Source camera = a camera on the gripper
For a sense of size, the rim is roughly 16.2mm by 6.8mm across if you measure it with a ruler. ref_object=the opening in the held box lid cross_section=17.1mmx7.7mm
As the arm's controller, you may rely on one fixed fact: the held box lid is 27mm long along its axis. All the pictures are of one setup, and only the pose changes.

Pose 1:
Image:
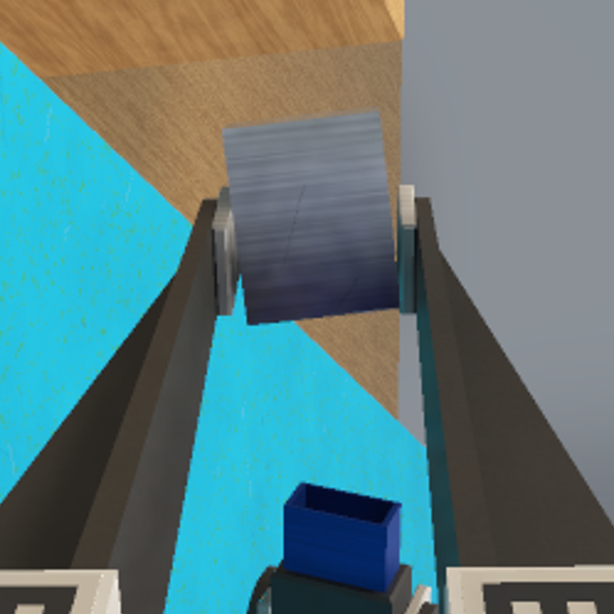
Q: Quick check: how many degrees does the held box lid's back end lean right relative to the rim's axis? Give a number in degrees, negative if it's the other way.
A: -7
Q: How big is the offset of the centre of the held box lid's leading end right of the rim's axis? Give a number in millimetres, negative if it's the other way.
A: -3
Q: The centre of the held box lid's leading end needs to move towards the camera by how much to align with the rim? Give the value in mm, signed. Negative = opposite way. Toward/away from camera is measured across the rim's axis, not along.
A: 4
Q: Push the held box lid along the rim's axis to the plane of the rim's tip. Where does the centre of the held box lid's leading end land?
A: (324, 489)

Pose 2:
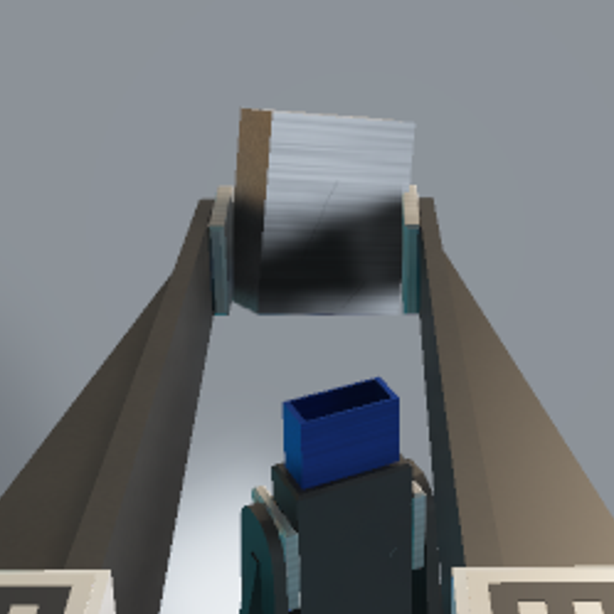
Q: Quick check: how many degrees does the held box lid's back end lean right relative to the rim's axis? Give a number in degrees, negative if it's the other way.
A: 6
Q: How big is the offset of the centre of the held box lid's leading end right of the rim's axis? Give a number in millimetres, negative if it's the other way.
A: -4
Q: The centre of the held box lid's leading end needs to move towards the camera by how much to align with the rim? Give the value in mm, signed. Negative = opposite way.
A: -2
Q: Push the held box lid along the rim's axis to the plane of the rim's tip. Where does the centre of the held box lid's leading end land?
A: (314, 407)

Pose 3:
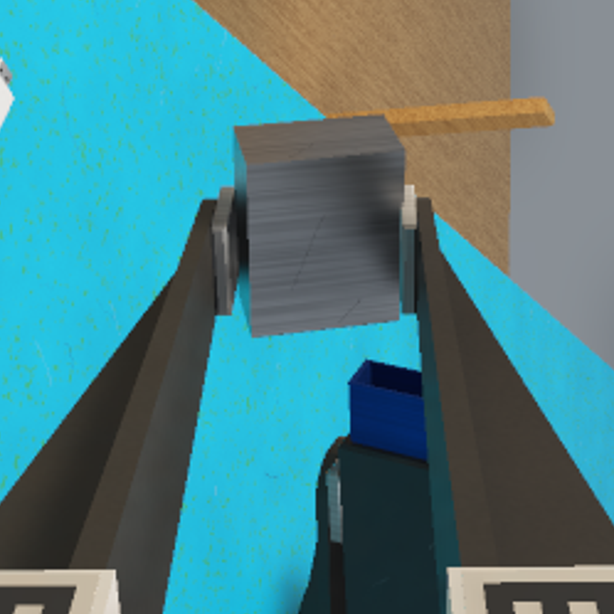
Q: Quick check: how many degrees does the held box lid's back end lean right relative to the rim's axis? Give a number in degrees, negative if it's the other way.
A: 3
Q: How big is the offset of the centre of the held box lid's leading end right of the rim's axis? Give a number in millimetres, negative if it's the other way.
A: -13
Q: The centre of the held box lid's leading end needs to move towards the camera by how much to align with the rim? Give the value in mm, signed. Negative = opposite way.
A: -3
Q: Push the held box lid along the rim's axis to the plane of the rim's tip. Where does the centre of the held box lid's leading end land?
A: (322, 395)

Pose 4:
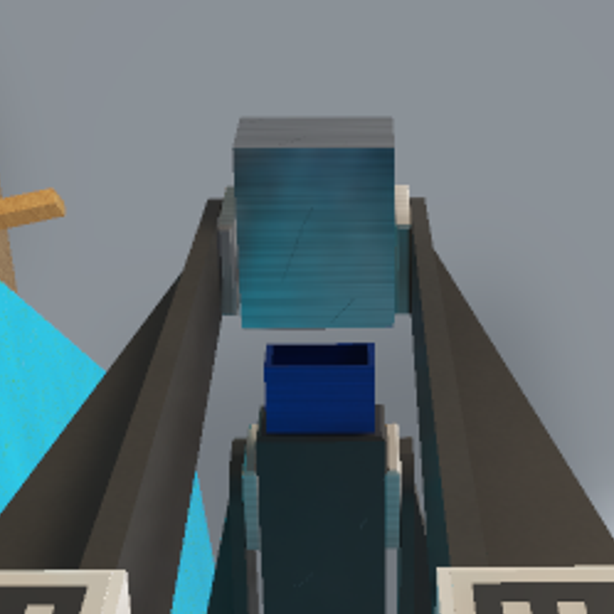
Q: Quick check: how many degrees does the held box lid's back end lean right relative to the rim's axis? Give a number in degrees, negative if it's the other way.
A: 0
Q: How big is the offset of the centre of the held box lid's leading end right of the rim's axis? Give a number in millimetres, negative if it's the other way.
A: 0
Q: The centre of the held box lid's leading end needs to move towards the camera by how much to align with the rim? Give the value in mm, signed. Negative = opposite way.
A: 0
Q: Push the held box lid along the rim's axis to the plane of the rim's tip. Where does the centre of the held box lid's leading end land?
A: (319, 354)
